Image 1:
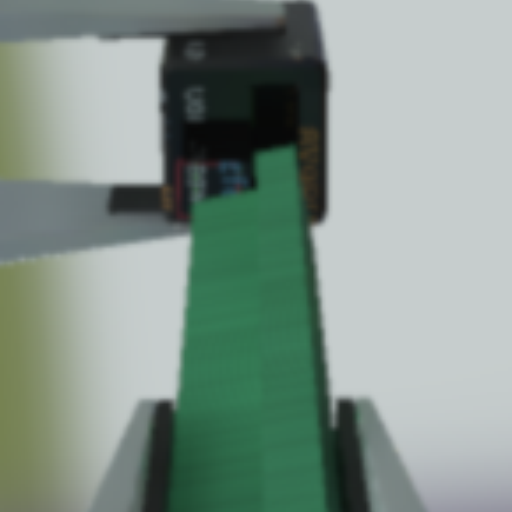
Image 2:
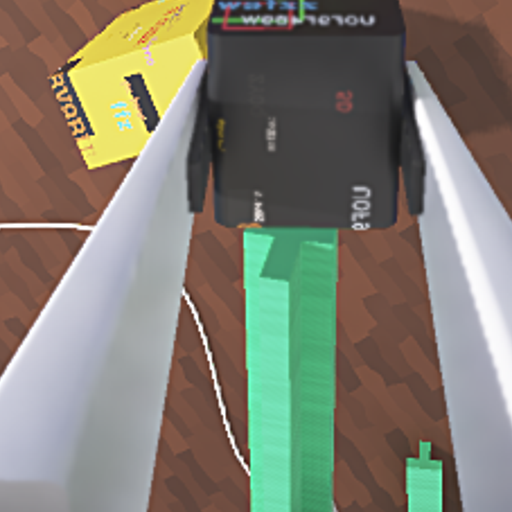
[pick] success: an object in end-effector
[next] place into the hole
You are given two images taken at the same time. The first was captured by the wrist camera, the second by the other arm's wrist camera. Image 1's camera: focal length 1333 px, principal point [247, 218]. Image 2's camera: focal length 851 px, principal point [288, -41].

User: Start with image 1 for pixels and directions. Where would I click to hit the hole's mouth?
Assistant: [241, 140]
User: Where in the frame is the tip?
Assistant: [250, 207]
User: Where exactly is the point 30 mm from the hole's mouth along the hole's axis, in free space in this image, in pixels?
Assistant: [240, 213]
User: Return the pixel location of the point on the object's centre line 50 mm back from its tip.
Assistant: [252, 366]
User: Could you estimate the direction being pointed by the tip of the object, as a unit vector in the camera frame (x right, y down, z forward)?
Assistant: [0.00, -0.42, 0.91]
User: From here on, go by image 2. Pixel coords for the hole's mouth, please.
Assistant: [313, 185]
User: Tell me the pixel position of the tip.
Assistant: [284, 248]
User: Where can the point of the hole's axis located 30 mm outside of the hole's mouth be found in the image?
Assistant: [312, 313]
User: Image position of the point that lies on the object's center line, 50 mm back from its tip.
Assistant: [286, 439]
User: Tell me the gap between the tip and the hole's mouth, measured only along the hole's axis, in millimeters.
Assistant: 15.5 mm
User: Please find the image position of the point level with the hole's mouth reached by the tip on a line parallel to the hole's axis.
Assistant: [283, 180]
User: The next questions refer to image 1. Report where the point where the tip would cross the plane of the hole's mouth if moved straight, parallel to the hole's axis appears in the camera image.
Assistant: [250, 170]
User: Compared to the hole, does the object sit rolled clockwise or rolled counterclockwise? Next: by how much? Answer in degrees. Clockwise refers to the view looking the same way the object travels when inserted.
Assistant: counterclockwise, 11 deg
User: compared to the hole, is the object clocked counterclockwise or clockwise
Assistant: counterclockwise
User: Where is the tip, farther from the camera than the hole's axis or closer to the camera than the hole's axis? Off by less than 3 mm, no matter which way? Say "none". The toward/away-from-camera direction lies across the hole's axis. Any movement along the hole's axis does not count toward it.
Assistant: farther
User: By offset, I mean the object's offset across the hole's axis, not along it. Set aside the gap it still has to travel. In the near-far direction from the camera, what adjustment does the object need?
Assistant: Move it nearer the camera.
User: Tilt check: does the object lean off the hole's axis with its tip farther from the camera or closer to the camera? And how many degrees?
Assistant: 0 deg
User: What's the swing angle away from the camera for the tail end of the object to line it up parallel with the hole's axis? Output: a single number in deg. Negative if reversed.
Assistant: 0
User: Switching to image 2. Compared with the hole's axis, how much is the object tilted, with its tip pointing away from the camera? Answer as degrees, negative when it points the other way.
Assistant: 0
